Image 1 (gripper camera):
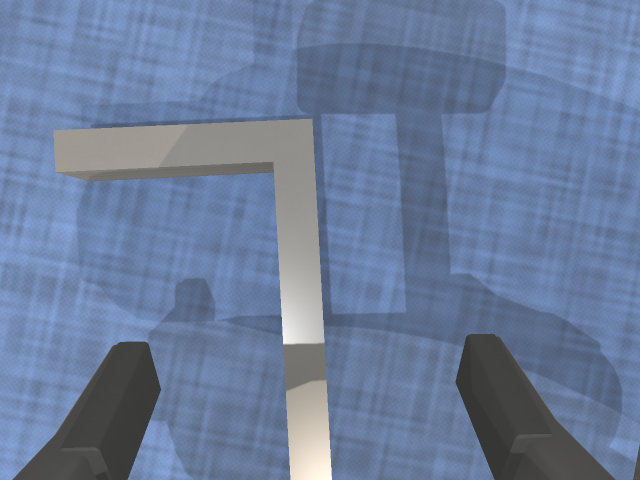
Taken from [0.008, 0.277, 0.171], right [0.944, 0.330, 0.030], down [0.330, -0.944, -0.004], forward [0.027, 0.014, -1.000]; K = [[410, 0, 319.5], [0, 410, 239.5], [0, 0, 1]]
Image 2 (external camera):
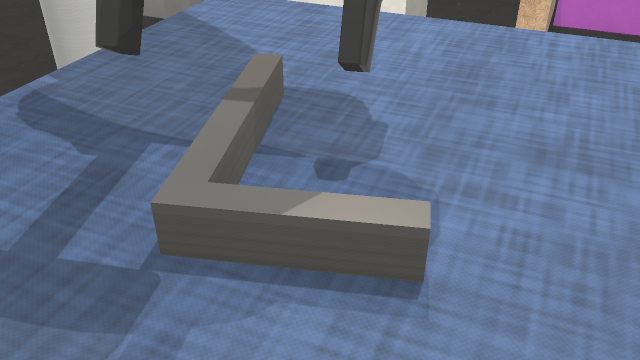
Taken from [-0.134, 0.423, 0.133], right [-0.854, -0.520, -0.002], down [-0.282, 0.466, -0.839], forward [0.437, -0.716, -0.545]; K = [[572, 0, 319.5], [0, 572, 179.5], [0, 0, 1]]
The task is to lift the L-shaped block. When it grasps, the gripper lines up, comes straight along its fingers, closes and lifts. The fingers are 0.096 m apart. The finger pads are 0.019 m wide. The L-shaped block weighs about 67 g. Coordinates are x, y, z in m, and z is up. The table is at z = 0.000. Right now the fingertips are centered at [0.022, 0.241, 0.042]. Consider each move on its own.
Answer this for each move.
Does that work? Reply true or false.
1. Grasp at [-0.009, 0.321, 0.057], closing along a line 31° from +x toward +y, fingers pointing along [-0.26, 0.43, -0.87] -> false
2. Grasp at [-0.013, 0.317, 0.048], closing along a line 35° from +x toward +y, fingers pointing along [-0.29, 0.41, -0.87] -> false
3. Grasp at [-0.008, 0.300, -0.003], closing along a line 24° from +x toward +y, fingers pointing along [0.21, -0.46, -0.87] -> false
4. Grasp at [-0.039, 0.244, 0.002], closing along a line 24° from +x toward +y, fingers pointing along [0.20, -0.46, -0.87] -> false
